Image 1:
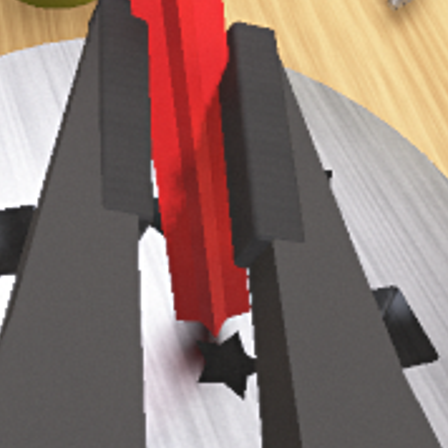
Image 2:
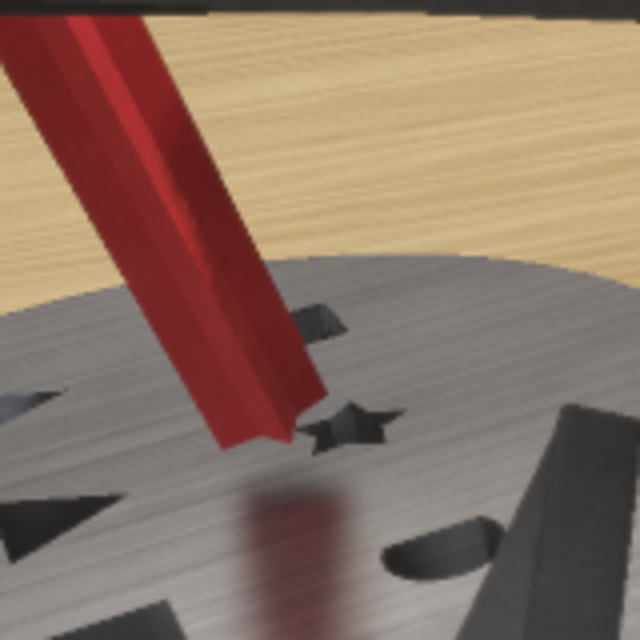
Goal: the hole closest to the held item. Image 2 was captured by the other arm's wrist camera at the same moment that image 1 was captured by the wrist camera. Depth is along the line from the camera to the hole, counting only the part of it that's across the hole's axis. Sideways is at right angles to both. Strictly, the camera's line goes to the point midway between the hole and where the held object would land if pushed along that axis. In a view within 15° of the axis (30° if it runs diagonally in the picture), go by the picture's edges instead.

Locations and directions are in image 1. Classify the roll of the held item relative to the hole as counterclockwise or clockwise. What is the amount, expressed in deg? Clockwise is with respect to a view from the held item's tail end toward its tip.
Clockwise, 16°

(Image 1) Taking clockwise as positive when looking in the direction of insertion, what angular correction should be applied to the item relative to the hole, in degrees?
-16°

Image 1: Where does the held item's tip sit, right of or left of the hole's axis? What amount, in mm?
Left, 5.7 mm

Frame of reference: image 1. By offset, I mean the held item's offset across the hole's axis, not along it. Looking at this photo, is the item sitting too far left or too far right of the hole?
It's sitting too far left.

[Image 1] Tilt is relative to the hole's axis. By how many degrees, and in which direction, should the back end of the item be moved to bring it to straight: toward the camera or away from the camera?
3°, toward the camera

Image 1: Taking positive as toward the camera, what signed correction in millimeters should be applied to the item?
+6.3 mm

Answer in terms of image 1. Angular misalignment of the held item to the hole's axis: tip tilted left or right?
Right

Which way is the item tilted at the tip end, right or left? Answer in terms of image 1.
Right
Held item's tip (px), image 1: (211,307)
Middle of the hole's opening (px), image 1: (228,363)
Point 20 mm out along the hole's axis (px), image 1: (251,296)
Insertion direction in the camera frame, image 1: [-0.12, 0.77, 0.63]
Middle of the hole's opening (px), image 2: (349,427)
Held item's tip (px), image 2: (269,413)
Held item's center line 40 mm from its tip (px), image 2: (110,115)
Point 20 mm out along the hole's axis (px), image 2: (311,269)
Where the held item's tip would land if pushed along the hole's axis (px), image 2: (279,452)
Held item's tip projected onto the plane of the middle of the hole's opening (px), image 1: (206,323)
